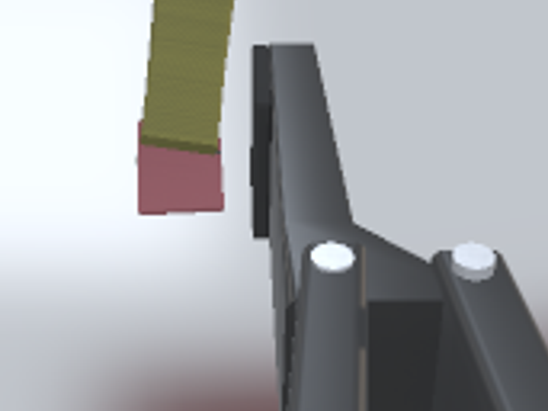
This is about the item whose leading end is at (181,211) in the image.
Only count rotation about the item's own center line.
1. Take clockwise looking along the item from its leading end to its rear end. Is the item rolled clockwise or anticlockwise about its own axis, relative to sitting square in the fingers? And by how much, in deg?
10° anticlockwise
